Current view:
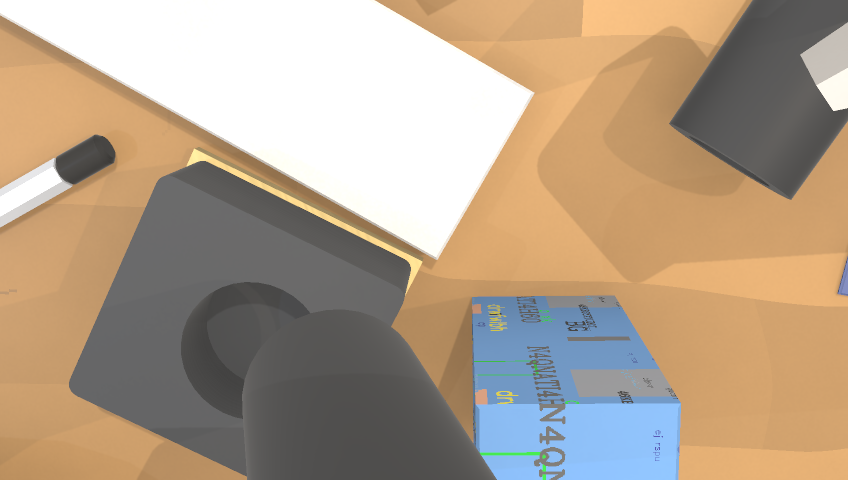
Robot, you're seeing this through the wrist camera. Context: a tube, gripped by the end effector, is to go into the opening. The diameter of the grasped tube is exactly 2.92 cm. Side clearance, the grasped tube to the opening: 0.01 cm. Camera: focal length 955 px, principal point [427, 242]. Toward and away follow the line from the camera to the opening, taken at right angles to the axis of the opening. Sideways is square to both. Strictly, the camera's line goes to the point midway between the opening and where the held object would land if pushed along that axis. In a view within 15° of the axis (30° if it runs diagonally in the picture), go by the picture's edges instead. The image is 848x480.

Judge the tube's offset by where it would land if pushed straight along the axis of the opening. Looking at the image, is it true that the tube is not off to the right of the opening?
No
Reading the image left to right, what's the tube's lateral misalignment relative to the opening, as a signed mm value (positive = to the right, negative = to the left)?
+16.8 mm
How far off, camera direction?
15.5 mm too close to the camera.
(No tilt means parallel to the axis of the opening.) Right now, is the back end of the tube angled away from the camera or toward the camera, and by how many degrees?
Toward the camera, 7 degrees
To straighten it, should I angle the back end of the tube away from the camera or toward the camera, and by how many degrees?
Away from the camera, 7 degrees
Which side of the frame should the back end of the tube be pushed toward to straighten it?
Left
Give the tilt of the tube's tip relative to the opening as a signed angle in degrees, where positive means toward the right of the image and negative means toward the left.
-12°
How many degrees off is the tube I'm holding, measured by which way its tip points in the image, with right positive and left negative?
-12°
